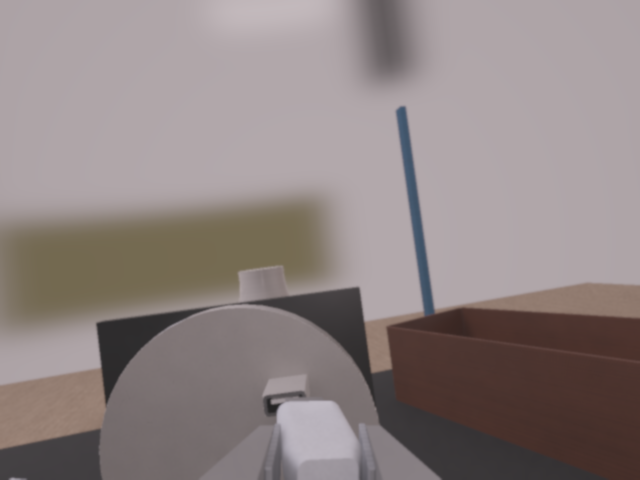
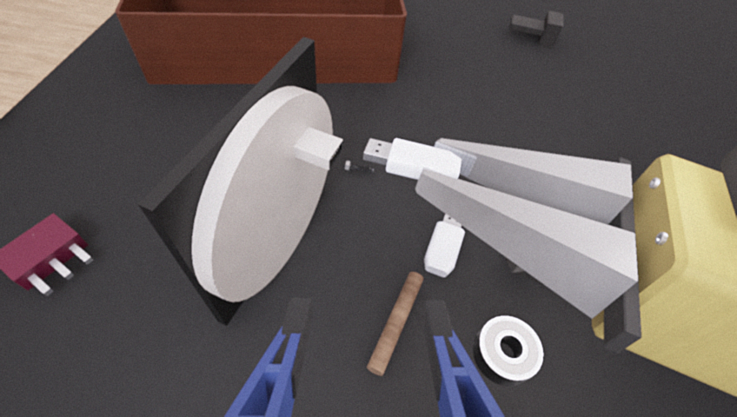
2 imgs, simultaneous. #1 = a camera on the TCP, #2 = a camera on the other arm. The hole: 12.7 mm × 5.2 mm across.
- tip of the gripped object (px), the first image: [303, 404]
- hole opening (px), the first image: [285, 403]
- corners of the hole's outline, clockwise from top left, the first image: [266, 398], [302, 393], [304, 408], [267, 413]
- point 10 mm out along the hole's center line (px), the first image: [282, 414]
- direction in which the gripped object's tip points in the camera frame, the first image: [-0.15, 0.04, 0.99]
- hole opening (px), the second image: [335, 154]
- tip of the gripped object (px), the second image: [366, 148]
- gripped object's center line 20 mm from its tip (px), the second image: [406, 158]
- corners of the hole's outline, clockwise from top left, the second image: [341, 142], [341, 150], [330, 167], [329, 159]
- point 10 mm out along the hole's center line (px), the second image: [354, 161]
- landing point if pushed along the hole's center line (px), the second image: [342, 140]
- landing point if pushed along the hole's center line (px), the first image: [305, 391]
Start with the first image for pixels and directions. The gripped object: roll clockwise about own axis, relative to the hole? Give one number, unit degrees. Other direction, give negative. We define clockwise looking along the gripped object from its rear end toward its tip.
+9
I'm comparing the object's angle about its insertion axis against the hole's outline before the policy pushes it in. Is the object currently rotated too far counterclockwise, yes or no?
No.
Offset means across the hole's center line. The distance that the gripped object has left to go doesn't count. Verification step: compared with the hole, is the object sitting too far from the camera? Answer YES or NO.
NO
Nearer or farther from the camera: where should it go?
farther
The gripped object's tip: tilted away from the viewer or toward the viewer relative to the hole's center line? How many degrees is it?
away, 3°
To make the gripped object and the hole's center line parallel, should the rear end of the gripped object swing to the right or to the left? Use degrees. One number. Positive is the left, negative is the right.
+9
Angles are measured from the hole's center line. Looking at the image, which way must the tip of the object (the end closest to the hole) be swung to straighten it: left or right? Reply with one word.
right
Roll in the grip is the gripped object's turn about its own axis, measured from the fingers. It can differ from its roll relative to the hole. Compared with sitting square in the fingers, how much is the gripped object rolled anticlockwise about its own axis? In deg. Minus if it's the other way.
-2
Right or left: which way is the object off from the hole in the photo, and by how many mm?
Right, 6.1 mm
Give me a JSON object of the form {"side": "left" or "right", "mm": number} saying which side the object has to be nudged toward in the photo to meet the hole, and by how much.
{"side": "left", "mm": 6.1}
